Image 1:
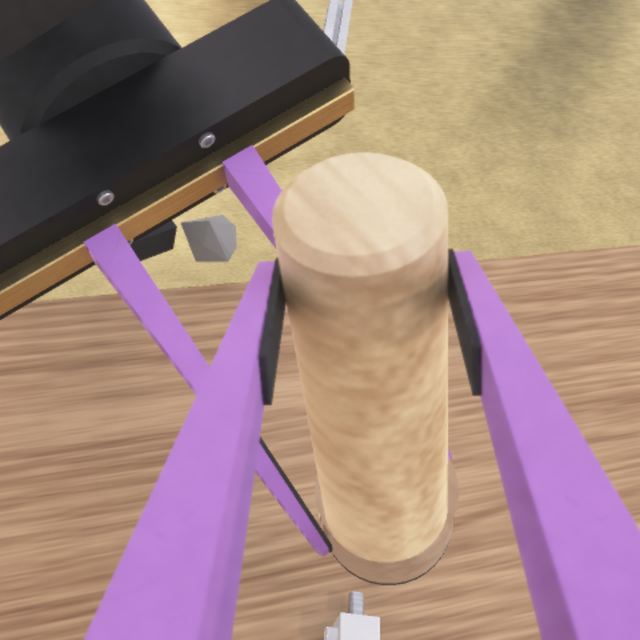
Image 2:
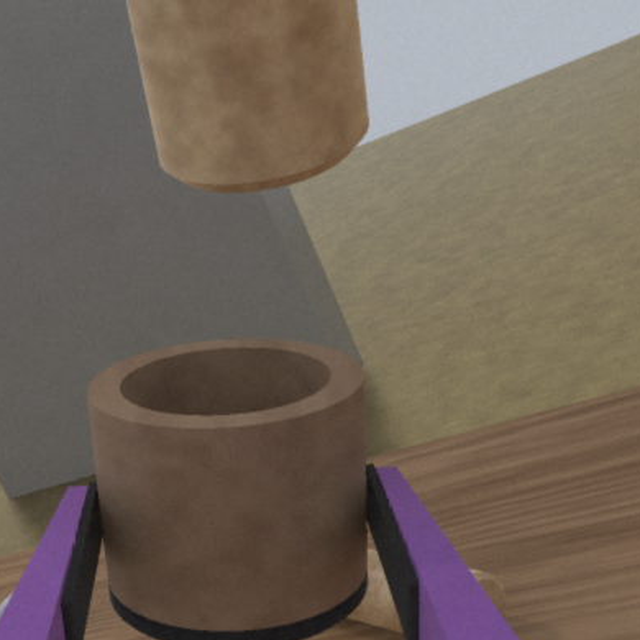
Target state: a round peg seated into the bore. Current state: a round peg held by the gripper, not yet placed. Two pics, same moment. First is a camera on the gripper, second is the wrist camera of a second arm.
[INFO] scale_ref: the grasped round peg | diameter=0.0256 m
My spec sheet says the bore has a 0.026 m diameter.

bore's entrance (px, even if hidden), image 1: (386, 488)
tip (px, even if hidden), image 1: (385, 509)
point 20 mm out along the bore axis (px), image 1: (385, 463)
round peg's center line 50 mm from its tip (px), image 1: (372, 364)
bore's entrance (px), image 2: (224, 378)
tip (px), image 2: (265, 154)
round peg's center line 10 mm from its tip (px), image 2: (252, 73)
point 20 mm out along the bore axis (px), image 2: (214, 216)
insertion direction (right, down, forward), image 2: [0.08, 0.92, 0.38]
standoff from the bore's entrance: 25.2 mm
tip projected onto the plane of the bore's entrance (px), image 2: (274, 352)
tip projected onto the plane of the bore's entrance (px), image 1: (386, 537)

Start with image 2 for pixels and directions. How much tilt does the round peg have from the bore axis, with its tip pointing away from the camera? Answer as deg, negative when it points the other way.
13.2

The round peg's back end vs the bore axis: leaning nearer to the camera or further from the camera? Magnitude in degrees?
nearer, 13.2°

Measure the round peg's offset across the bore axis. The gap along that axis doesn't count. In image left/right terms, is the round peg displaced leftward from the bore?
No

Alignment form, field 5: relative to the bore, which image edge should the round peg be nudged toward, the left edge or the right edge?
Left edge

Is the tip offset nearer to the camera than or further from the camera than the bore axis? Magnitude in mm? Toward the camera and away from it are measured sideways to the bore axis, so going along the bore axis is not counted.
further, 9.5 mm

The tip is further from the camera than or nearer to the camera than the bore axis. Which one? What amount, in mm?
further, 9.5 mm
